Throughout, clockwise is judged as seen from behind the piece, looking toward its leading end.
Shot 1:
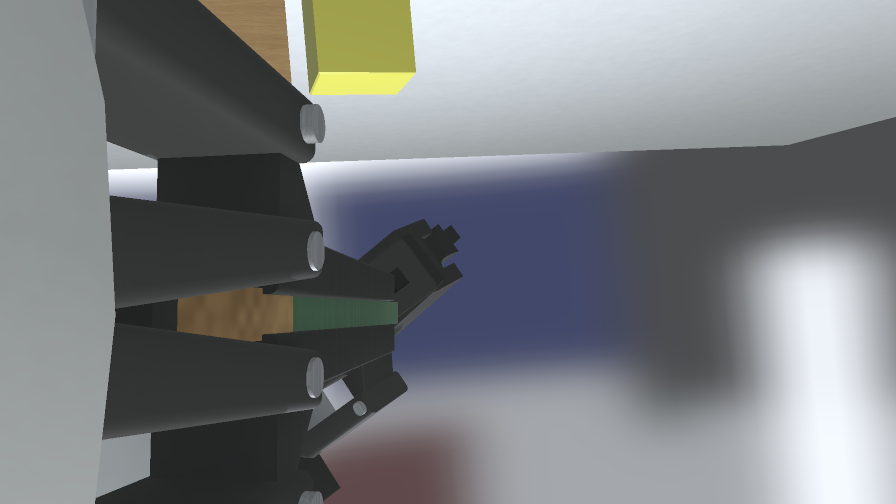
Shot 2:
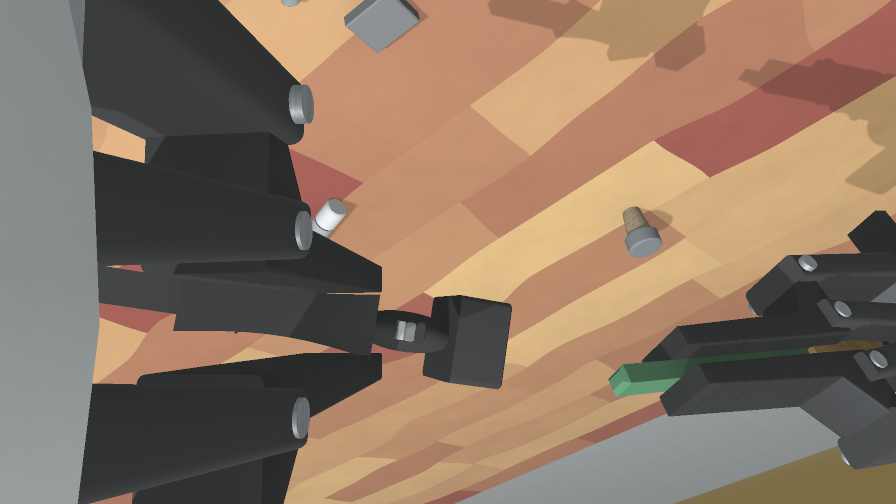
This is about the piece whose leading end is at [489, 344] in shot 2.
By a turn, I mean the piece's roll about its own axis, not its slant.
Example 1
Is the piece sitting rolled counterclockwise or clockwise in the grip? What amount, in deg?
clockwise, 1°
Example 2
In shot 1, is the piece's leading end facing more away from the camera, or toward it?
toward
